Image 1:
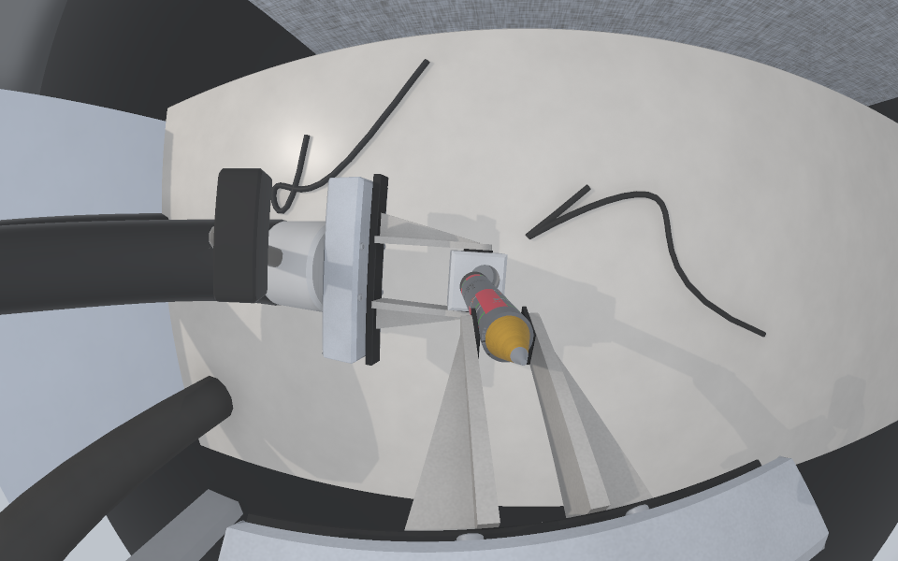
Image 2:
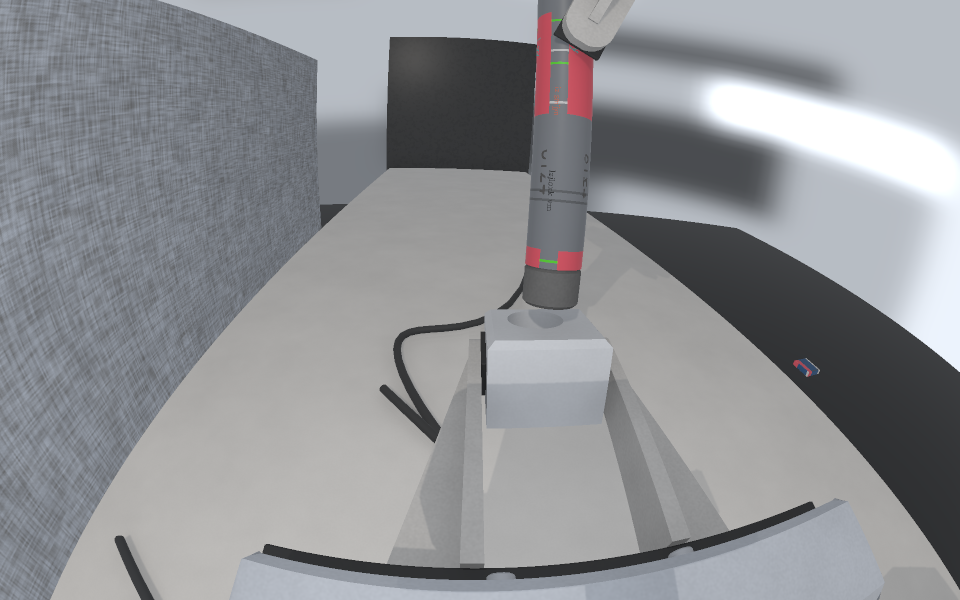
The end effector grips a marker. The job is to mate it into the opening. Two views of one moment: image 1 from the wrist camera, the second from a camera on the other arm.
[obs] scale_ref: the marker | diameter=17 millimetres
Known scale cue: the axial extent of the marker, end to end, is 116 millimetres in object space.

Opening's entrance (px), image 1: (484, 280)
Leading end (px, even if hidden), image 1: (474, 285)
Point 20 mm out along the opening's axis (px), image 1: (489, 283)
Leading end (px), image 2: (549, 302)
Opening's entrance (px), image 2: (535, 319)
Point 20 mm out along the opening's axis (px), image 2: (537, 258)
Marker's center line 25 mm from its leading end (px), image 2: (557, 220)
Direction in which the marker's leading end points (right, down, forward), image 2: [-0.05, 0.97, 0.25]
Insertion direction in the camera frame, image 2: [0.00, 0.96, 0.26]
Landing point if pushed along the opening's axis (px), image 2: (548, 326)
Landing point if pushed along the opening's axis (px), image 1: (473, 284)

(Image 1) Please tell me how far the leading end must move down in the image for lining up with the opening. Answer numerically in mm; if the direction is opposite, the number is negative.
-2.6

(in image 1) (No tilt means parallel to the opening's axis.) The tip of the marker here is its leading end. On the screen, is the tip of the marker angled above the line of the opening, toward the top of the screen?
Yes

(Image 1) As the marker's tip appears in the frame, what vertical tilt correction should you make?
Tip tilted down

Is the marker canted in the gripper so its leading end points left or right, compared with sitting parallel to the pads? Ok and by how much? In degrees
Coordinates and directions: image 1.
1° left

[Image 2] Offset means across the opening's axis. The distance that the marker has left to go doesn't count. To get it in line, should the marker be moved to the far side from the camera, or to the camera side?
To the far side from the camera, 6.1 mm.

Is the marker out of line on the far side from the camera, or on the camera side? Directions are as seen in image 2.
On the camera side, 6.1 mm.
